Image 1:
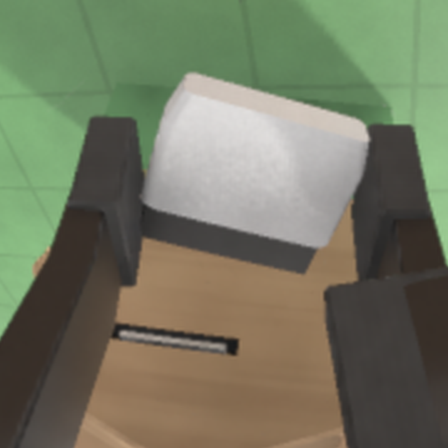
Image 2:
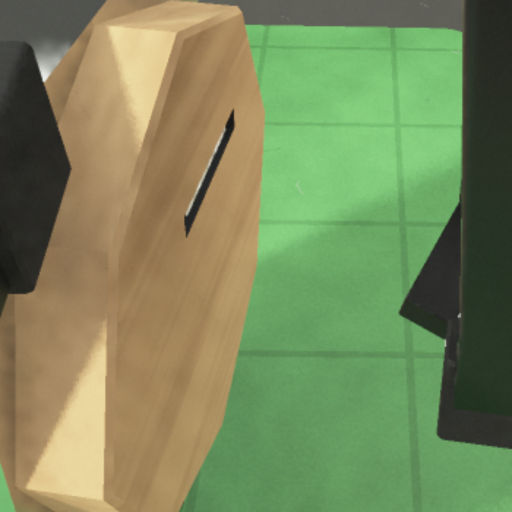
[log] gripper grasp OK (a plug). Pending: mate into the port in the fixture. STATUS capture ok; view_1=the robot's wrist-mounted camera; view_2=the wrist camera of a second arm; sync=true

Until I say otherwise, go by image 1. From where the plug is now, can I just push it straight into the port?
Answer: Not yet. Tilt the plug's rear end 18.7° left and 11.5° towards the camera, pivoting on its leading end. Turn it 5.5° clockwise, as seen from its rear end. Shift the plug 11.8 mm left and 4.7 mm away from the camera. Then push it straight in.
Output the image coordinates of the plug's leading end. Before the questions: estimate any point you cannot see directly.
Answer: (222, 249)
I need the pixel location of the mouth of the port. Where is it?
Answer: (171, 338)
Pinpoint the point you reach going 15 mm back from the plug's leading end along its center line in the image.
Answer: (249, 182)
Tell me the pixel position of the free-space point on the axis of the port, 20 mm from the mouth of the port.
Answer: (163, 293)
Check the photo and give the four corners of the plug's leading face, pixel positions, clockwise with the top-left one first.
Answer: (139, 221), (302, 259), (304, 276), (136, 236)
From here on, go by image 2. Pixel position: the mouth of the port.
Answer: (211, 168)
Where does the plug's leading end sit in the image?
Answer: (439, 237)
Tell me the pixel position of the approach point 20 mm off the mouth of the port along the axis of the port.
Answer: (325, 181)
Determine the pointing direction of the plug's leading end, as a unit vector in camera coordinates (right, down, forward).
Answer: [-0.88, -0.45, 0.16]
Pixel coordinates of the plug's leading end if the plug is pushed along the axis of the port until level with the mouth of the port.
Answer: (189, 208)
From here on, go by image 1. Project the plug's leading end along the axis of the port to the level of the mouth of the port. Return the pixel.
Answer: (225, 352)
